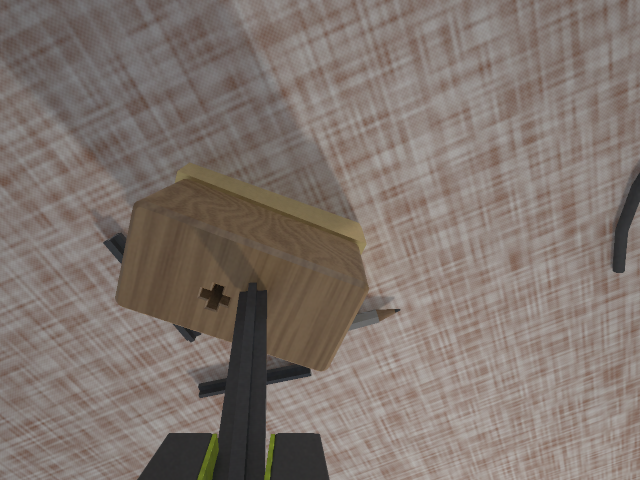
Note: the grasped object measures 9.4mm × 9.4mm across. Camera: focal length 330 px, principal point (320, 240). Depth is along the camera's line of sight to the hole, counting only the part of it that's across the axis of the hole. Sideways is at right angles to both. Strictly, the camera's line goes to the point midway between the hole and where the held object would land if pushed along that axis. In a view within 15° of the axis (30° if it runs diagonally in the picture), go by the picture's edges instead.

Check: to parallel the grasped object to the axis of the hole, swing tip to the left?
no

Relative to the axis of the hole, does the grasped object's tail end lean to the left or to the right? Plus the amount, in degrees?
9° right

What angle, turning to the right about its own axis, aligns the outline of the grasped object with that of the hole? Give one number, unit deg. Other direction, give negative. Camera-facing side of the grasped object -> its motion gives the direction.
21

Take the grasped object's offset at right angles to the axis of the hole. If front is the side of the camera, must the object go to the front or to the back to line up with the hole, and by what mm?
To the back, 8.6 mm.

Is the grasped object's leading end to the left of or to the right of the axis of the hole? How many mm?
11.5 mm right

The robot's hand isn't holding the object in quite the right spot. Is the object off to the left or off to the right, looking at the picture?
It's off to the right.

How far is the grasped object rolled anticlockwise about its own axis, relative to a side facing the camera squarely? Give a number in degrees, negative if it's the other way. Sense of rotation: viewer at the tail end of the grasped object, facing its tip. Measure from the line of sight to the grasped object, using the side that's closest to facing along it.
7
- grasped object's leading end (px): (253, 293)
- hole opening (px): (214, 297)
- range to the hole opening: 12.4 cm

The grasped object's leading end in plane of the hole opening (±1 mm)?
yes
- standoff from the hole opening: 0.9 mm
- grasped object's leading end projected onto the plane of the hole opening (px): (254, 292)
